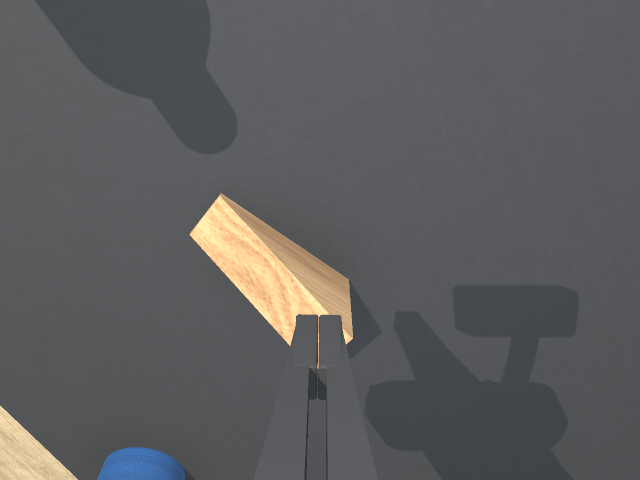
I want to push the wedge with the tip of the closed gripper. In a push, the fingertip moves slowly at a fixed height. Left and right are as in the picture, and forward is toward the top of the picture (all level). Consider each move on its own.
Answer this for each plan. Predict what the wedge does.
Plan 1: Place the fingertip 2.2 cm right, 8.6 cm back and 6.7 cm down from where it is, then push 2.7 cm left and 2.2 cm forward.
It slides along with almost no turn.
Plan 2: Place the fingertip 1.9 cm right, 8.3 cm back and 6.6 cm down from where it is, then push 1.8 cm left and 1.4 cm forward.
It slides along with almost no turn.
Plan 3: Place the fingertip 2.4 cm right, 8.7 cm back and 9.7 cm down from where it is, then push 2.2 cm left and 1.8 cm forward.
It slides along with almost no turn.
